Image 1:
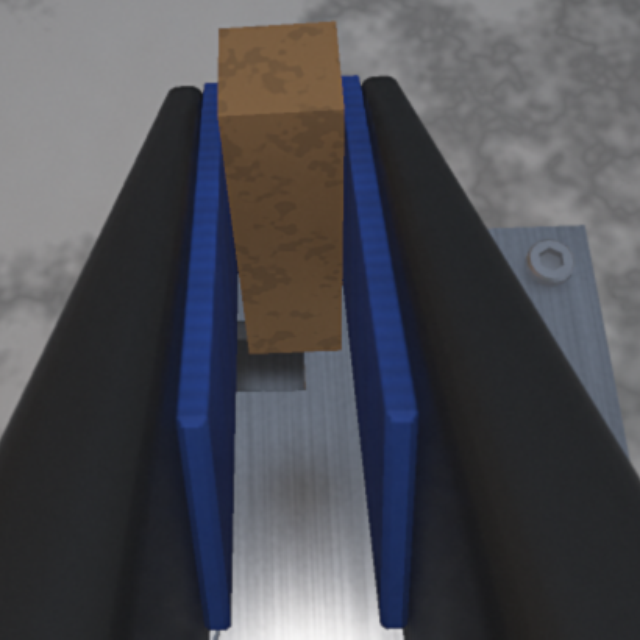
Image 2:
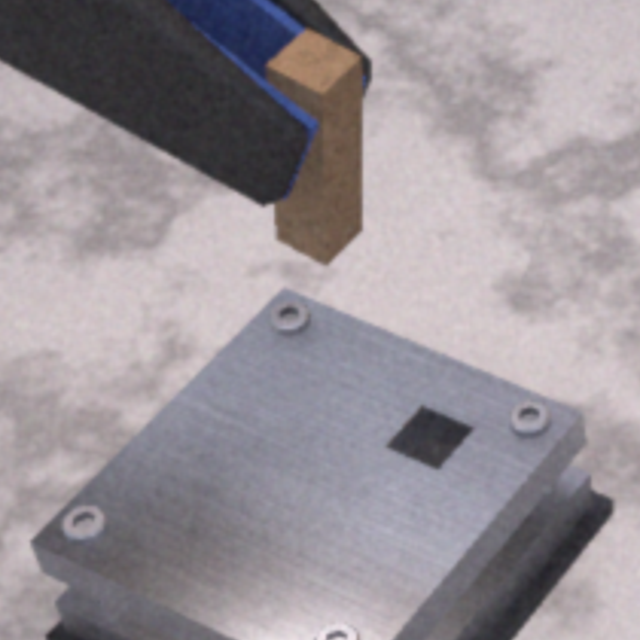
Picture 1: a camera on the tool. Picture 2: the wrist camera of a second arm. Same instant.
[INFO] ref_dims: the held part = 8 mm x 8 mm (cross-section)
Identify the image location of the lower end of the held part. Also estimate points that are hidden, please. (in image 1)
(293, 312)
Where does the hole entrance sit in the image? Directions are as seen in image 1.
(267, 355)
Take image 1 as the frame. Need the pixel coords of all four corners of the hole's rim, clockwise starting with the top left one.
(231, 322), (301, 319), (304, 389), (231, 391)
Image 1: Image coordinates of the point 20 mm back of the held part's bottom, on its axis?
(285, 175)
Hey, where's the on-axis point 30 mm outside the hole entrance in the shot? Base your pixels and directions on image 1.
(255, 261)
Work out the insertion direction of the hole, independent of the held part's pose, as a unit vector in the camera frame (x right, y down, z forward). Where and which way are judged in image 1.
[0.09, 0.47, 0.87]
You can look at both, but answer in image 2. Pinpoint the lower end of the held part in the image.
(319, 235)
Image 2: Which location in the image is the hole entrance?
(430, 436)
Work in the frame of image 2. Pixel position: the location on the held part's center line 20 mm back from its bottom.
(316, 128)
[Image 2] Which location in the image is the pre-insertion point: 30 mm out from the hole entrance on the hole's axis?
(401, 288)
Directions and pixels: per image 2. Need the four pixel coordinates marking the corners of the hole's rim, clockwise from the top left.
(422, 405), (474, 427), (438, 469), (385, 446)
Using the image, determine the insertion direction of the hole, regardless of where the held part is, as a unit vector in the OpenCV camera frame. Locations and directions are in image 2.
[-0.01, 0.67, 0.74]
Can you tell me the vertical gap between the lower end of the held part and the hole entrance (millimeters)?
39 mm
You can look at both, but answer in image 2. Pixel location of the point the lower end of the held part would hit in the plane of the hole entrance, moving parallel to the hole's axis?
(364, 431)
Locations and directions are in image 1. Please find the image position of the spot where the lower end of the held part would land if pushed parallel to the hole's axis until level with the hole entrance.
(298, 424)
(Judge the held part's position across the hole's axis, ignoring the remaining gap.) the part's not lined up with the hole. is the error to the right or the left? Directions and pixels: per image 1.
to the right
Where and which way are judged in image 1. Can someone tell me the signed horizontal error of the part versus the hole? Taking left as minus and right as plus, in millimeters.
+3 mm
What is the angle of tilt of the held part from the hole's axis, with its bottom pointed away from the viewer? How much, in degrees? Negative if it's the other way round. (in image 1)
-9.8
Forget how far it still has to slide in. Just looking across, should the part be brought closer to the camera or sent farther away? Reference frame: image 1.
farther away
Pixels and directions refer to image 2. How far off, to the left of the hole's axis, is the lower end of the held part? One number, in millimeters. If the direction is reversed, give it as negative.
9
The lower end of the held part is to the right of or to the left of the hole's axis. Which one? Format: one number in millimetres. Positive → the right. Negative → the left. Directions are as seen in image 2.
-9
